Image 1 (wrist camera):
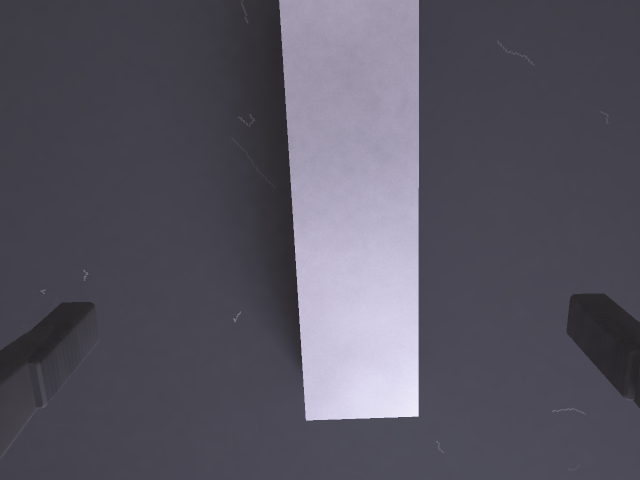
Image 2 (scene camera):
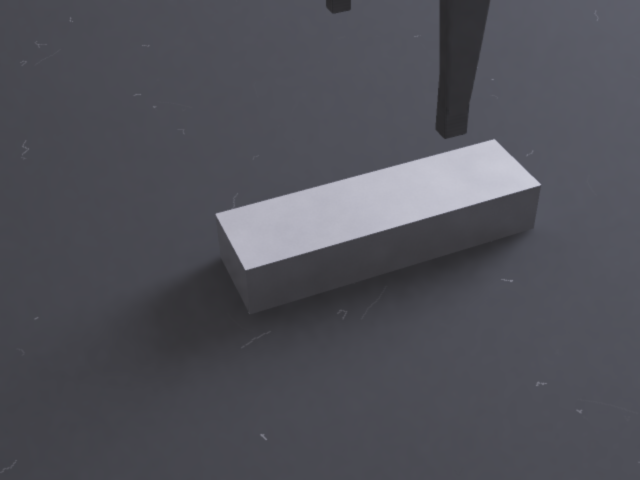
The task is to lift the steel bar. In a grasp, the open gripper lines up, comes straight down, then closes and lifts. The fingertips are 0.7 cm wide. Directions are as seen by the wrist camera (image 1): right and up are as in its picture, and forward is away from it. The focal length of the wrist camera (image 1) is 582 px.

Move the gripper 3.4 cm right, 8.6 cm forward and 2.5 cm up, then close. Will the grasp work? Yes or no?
Yes

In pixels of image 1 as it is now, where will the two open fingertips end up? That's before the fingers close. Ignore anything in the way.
(278, 221) and (561, 216)
